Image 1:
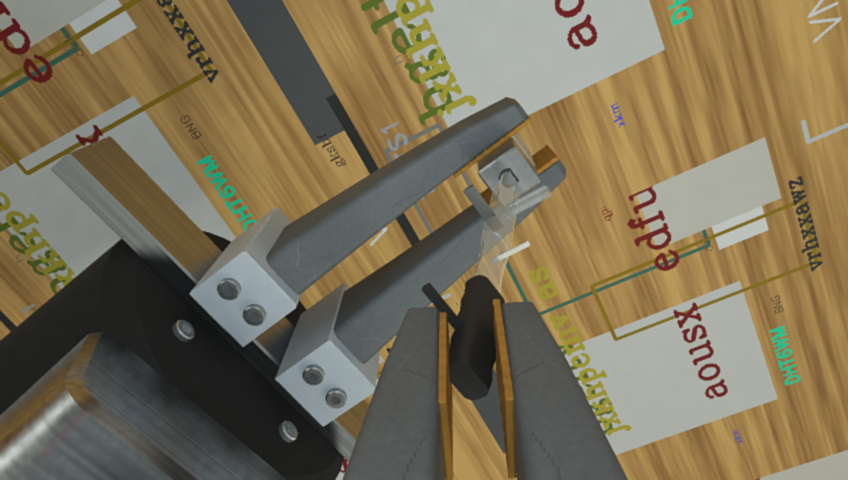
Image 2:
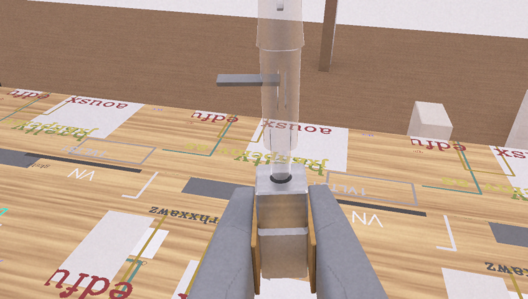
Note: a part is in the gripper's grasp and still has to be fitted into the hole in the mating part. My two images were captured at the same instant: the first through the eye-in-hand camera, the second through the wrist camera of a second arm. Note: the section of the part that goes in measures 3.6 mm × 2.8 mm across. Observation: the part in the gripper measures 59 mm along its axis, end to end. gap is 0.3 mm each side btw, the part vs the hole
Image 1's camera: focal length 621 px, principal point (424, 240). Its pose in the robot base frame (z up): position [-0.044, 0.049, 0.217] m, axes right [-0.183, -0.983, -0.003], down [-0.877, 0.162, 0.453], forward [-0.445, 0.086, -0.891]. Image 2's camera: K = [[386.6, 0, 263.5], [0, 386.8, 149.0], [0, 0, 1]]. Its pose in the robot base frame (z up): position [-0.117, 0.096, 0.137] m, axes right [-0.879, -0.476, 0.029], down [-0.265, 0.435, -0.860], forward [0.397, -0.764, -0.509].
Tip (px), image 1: (509, 178)
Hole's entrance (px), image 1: (509, 177)
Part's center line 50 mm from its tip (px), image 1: (476, 335)
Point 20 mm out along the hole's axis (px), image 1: (515, 212)
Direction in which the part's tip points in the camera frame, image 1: [0.21, -0.52, 0.83]
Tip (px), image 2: (280, 173)
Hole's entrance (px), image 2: (280, 176)
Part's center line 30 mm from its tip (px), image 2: (280, 18)
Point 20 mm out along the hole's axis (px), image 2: (276, 75)
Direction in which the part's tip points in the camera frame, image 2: [0.03, 0.73, 0.68]
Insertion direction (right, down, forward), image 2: [0.05, 0.85, 0.52]
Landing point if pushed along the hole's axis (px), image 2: (280, 176)
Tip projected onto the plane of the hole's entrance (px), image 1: (509, 177)
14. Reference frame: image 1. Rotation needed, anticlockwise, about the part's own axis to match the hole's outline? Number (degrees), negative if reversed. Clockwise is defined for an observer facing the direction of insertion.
+2
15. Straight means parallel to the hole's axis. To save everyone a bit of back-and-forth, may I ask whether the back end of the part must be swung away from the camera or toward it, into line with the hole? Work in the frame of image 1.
Toward
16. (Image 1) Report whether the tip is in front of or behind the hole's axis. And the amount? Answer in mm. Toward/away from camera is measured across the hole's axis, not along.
0.0 mm
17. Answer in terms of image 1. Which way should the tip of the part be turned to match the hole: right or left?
Left
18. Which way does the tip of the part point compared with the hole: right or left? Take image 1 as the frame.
Right
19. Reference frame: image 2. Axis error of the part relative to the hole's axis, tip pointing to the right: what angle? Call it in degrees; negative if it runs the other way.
-1
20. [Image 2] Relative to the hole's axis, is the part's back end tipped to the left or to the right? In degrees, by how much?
Right, 1°
